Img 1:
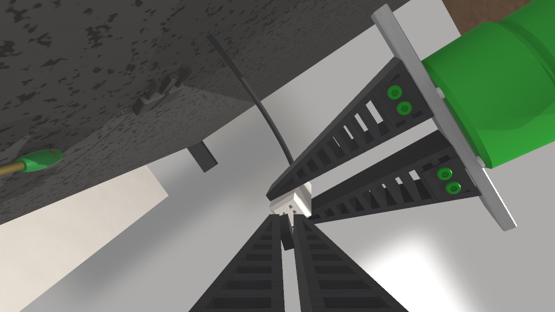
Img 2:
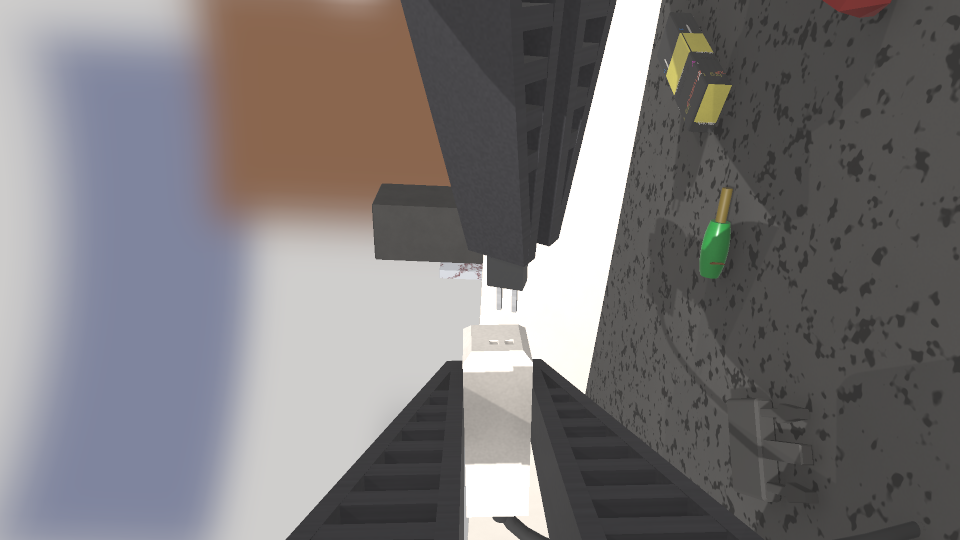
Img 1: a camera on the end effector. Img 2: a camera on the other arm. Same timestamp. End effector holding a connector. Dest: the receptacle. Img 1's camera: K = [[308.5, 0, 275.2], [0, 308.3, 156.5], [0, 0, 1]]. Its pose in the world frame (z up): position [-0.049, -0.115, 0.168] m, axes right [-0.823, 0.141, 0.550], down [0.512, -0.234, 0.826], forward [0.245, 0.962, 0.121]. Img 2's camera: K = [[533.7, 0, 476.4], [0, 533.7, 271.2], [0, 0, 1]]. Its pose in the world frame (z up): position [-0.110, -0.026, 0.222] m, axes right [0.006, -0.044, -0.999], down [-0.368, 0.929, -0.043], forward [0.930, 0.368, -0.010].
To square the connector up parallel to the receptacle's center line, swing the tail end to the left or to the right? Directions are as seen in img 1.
Left
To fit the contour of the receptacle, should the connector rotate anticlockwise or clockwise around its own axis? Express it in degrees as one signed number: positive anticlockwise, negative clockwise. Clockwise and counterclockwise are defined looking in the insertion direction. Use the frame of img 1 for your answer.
18
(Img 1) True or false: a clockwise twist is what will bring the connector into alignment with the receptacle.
False
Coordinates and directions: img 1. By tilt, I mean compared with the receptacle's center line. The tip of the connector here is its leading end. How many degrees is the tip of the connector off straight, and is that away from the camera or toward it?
5°, away from the camera
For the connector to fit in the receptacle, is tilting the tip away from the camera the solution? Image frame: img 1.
No
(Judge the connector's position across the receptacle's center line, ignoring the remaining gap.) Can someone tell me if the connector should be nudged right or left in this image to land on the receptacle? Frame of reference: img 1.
It should be nudged right.
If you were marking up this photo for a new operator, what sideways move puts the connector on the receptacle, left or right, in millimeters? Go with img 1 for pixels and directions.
Right, 3 mm
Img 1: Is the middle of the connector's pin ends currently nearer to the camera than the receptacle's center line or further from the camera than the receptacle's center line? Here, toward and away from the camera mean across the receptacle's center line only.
Further
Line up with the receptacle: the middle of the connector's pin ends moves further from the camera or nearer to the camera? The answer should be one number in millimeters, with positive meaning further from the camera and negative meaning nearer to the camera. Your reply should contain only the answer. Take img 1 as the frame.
-1
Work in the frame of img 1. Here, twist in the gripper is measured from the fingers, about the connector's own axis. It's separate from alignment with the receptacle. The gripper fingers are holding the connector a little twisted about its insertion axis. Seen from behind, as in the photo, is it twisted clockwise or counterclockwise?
Counterclockwise
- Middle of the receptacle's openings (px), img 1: (292, 209)
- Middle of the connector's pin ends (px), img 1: (284, 216)
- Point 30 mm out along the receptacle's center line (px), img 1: (288, 240)
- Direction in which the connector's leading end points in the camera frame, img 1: [-0.01, -0.20, 0.98]
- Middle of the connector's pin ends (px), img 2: (506, 309)
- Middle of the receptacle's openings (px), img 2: (501, 342)
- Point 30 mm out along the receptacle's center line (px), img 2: (502, 214)
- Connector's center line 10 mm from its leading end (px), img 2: (507, 271)
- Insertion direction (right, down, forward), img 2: [0.01, 0.93, 0.37]
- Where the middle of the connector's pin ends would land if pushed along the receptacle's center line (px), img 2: (506, 335)
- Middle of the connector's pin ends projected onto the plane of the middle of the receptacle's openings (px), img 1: (285, 210)
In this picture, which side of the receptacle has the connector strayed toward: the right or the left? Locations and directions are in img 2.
It has strayed toward the right.
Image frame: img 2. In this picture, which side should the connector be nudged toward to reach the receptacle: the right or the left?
It should be nudged toward the left.
